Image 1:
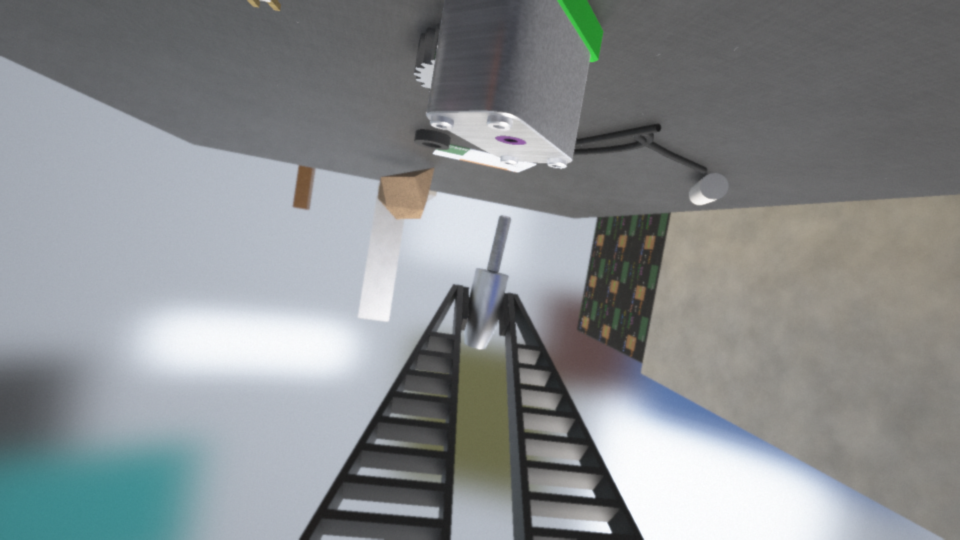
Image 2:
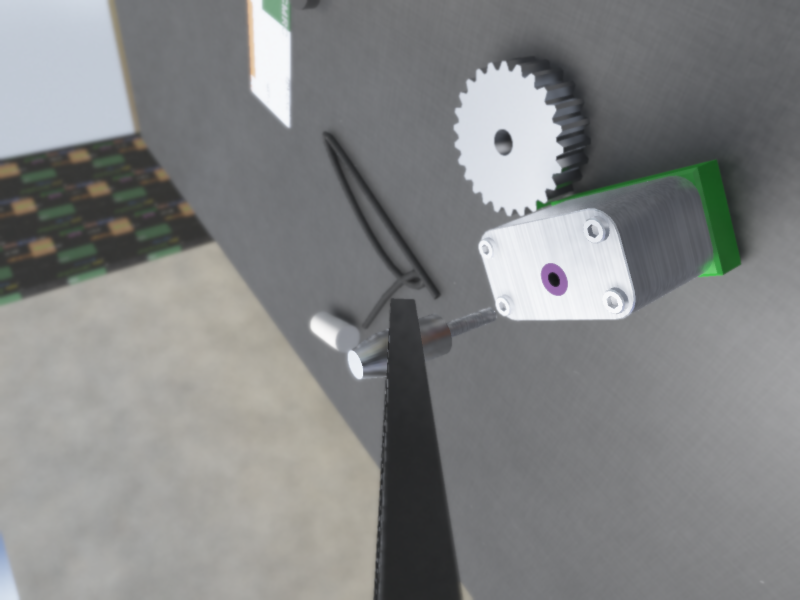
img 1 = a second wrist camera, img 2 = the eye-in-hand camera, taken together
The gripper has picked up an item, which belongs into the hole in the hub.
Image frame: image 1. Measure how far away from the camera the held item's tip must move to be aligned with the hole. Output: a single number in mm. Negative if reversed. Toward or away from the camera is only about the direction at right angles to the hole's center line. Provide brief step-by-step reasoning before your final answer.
Image 1: tip at (505, 215), hole at (510, 140)
Image 2: tip at (492, 314), hole at (554, 279)
Let g be the gap along the axis, d the offset away from image 1's camera, and s the offset to the right in image 1
s ≈ 2.3 mm
In image 1 it looks 22.4 mm out along the axis: 0.97 g + 0.24 d = 22.4
In image 2 it looks 1.4 mm across the axis (down is positive): -0.69 d + 0.73 s = 1.4
Solving: g = 23.0 mm, d = 0.4 mm
Answer: -0.4
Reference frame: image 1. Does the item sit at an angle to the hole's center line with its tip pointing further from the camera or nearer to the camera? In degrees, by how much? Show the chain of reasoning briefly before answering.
If it were straight, the item would be seen about 85° from end-on
It's seen about 87° from end-on
Its tail end leans 87 - 85 = 2° further from the camera, so its tip points nearer to the camera
Answer: 2 degrees nearer
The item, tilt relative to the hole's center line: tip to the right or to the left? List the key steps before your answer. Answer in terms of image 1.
Tip at (505, 215)
30 mm back along its center line: (483, 308)
If it were straight, that would be at (489, 310)
The difference has a component of 6.2 px to the left
At about 3.17 px/mm, that's 6.2 / 3.17 = 2.0 mm
Its tail end leans asin(2.0 / 30) = 4° that way, so its tip points to the right
Answer: Right
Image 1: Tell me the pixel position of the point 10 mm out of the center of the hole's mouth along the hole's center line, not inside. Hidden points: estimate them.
(505, 172)
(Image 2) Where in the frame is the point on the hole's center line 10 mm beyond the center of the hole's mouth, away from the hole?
(529, 291)
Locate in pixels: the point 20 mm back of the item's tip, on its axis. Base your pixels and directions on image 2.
(432, 336)
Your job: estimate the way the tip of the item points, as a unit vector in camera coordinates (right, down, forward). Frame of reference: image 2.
[0.83, -0.26, 0.50]
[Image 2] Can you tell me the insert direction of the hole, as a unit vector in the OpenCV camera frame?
[0.81, -0.34, 0.49]
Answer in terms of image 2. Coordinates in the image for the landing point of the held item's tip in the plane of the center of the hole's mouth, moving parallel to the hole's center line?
(551, 285)
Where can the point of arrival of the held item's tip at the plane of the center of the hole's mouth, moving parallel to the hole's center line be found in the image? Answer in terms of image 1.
(518, 142)
